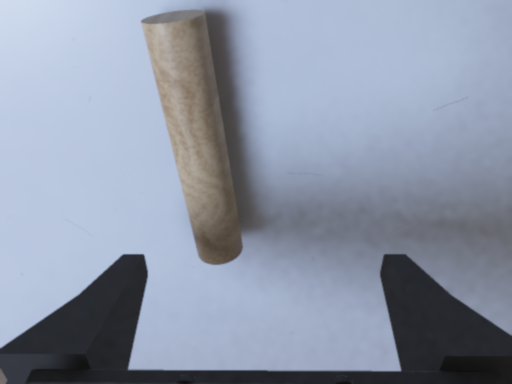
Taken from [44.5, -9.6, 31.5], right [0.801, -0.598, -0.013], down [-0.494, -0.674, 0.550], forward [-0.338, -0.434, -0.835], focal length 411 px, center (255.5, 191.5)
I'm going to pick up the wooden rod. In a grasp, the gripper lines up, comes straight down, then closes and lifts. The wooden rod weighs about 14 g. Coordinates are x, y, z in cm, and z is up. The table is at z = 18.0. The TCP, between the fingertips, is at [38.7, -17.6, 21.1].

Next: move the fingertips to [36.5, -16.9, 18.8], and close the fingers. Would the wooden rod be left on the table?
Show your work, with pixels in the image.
Open fingertips: [109, 237] and [310, 237]
Their height above the table: 0.8 cm
Way in: clear.
The fingers overlap it by 1.1 cm from their tips.
Width at the pads: 1.8 cm
Once gripped, the pads press on it head-on.
Weight: about 14 g
Center of mass: [200, 152], 4.0 cm horizontally from the middle of where it's gripped
The pads can hold that.
Answer: No

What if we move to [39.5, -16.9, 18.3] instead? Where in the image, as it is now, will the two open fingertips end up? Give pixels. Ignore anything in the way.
[166, 194] and [376, 193]
